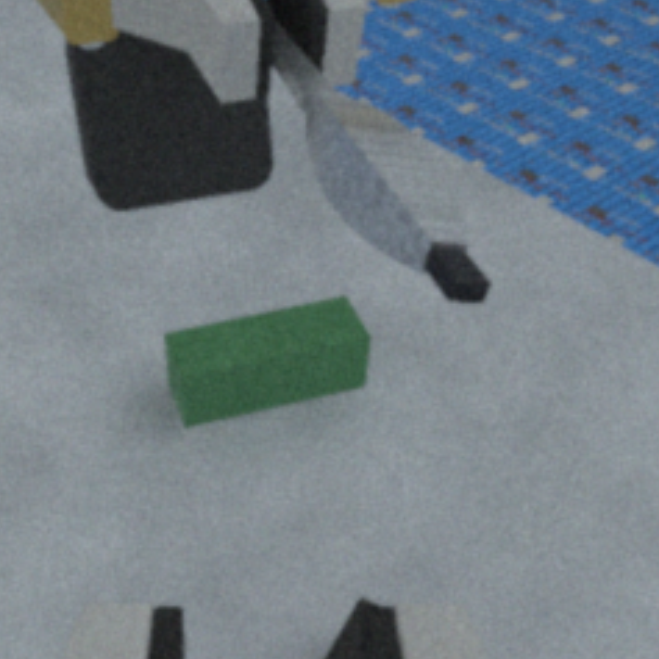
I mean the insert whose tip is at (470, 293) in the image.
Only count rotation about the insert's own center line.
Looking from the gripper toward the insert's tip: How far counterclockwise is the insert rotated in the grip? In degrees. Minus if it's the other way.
16
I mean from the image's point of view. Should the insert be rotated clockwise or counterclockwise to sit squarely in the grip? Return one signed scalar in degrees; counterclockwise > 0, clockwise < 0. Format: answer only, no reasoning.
16
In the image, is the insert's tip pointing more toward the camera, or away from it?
Toward
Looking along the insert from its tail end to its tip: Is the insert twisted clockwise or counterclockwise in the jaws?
Counterclockwise
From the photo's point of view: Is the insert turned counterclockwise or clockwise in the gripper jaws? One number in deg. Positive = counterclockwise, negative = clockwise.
-16
